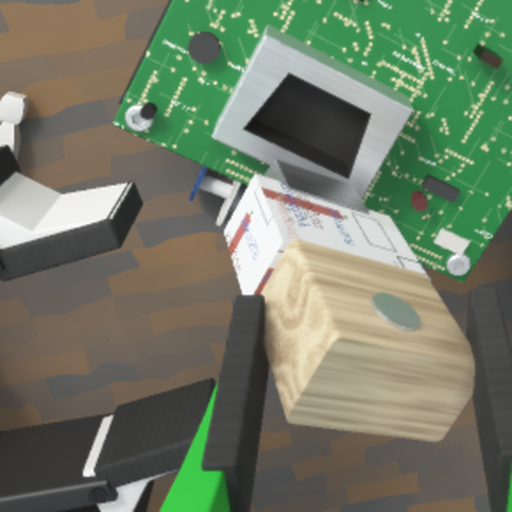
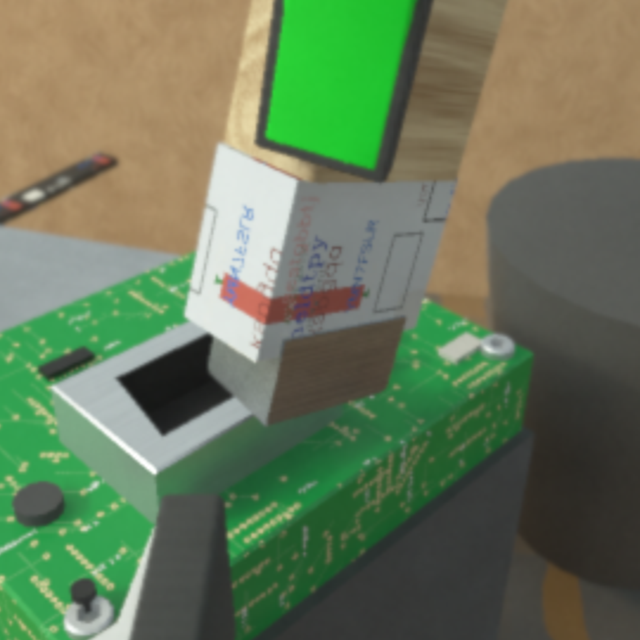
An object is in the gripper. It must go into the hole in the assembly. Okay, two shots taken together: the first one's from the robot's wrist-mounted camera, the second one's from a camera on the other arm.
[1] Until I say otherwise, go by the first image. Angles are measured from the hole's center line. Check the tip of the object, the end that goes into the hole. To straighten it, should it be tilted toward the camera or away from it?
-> Away from it
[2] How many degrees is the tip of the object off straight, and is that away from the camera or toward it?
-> 8°, toward the camera
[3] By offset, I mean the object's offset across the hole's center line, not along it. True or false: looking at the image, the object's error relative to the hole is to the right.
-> False
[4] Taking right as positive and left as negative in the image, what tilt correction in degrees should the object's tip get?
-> 15°
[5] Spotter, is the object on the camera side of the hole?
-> No
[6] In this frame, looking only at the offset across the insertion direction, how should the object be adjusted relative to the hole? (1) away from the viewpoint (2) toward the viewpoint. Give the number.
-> 2
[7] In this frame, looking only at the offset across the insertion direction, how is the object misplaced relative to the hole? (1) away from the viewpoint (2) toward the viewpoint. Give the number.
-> 1
